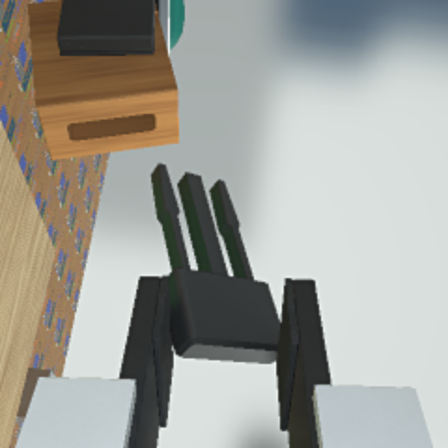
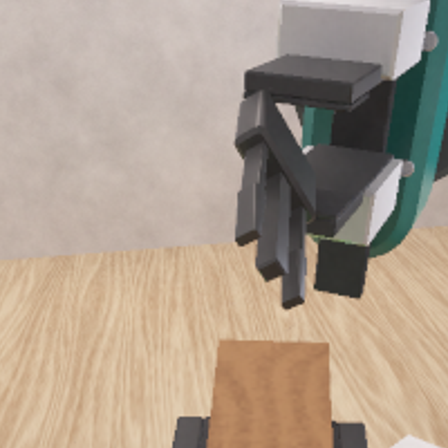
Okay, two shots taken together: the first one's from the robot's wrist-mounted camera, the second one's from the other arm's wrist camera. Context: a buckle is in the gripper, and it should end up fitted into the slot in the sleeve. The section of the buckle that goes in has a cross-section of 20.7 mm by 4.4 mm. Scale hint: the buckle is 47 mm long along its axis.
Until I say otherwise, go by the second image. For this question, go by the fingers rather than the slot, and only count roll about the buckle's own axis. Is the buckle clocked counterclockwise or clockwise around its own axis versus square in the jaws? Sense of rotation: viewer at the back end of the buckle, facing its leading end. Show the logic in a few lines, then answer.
Across its leading end, its midline runs from [260, 276] to [281, 267]
Square in the fingers, that would run from [259, 271] to [283, 272]
So it's rolled about 33° clockwise
Answer: Clockwise

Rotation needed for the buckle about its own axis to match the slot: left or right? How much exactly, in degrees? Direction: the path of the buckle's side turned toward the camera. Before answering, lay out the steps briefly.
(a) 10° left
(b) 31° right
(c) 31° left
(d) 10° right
Across its leading end, its midline runs from [260, 276] to [281, 267]
Matched to the slot, that would run from [258, 271] to [283, 272]
So it's rolled about 31° left
Answer: b

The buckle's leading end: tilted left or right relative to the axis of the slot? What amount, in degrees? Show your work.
Leading end at [271, 271]
30 mm back along its center line: [276, 182]
If it were straight, that would be at [274, 183]
The difference has a component of 1.8 px right
At about 4.78 px/mm, that's 1.8 / 4.78 = 0.4 mm
Its back end leans asin(0.4 / 30) = 1° that way, so its leading end points left
Answer: Left, 1°

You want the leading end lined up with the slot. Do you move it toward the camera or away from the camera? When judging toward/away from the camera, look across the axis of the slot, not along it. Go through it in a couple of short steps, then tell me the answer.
The second image: leading end at [271, 271], slot at [271, 409]
The first image: leading end at [188, 178], slot at [112, 127]
Let g be the gap along the axis, d the offset away from the second image's camera, and s the offset to the right in the second image
s ≈ -0.9 mm
In the second image it looks 25.0 mm out along the axis: 0.74 g - 0.67 d = 25.0
In the first image it looks 15.8 mm across the axis (right is positive): -1.0 d + 0.01 s = 15.8
Solving: g = 19.5 mm, d = -15.8 mm
Answer: Away

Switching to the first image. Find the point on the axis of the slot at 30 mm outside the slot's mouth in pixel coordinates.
[128, 220]

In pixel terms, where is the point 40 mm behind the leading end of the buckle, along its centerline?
[226, 323]

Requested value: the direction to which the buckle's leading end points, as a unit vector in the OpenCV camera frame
[-0.20, -0.83, 0.52]

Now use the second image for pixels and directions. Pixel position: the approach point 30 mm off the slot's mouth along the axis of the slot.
[274, 303]

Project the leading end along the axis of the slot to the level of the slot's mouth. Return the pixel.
[268, 344]

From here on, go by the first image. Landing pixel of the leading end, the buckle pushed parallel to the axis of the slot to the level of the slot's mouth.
[174, 121]
